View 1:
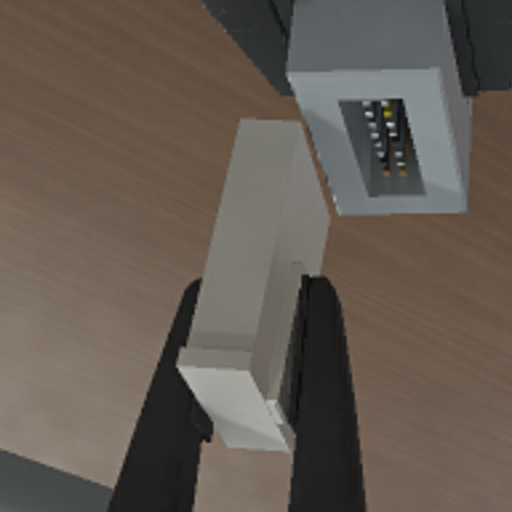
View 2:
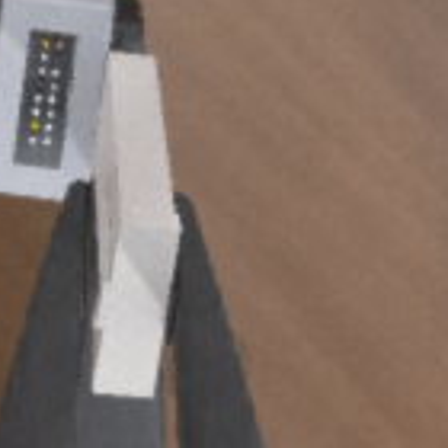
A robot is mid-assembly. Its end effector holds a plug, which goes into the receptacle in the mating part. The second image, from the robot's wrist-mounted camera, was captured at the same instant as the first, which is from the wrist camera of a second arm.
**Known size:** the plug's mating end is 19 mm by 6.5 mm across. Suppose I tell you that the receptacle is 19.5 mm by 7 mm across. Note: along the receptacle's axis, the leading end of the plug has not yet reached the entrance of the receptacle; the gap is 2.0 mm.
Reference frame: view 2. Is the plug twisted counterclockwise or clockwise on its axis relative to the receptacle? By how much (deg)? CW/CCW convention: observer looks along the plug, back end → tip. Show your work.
Across its tip, its midline runs from (98, 115) to (143, 120)
Matched to the receptacle, that would run from (98, 115) to (143, 119)
So it's rolled about 2° clockwise
Final answer: 2° clockwise

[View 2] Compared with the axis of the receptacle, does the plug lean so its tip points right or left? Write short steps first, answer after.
Tip at (121, 117)
20 mm back along its center line: (130, 237)
If it were straight, that would be at (120, 230)
The difference has a component of 11.0 px right
At about 8.05 px/mm, that's 11.0 / 8.05 = 1.4 mm
Its back end leans asin(1.4 / 20) = 4° that way, so its tip points left
Final answer: left

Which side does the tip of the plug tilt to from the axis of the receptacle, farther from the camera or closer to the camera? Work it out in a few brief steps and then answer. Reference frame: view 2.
Tip at (121, 117)
20 mm back along its center line: (130, 237)
If it were straight, that would be at (120, 230)
The difference has a component of 7.0 px farther from the camera
At about 8.05 px/mm, that's 7.0 / 8.05 = 0.9 mm
Its back end leans asin(0.9 / 20) = 3° that way, so its tip points closer to the camera
Final answer: closer

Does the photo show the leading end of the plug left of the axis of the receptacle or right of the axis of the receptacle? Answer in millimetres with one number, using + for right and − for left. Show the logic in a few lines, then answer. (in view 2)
Tip at (121, 117), receptacle at (45, 99)
Gap along the axis ≈ 2.0 mm
Pushed straight in, it lands at (121, 107)
Its miss has a component of 76.1 px right
Scale that way ≈ 6.99 px/mm
Offset = 76.1 / 6.99 = 10.9 mm
Final answer: +10.9
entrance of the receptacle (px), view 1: (384, 151)
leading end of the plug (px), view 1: (288, 169)
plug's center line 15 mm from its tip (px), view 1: (264, 284)
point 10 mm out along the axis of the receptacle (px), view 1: (379, 227)
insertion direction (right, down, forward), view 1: [0.02, -0.90, 0.43]
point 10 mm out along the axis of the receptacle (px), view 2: (40, 150)
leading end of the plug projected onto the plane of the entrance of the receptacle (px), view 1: (290, 154)
